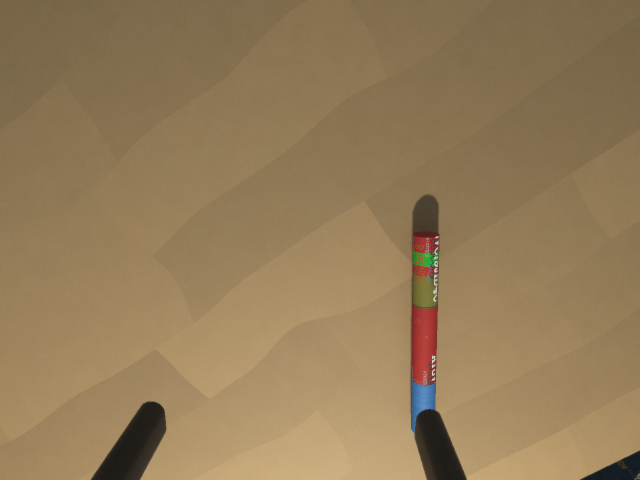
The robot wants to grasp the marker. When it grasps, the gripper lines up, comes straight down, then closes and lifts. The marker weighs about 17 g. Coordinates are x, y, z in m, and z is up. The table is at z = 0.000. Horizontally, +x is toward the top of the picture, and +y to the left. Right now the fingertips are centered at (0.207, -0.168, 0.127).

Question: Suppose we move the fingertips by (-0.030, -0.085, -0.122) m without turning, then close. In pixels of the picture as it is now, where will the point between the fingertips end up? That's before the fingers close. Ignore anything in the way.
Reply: (434, 334)

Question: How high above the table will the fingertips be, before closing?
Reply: 0.005 m

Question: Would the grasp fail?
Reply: No.

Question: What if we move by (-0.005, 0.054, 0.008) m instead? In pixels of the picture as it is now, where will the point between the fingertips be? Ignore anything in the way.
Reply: (128, 449)

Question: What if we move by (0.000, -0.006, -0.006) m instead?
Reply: (307, 410)
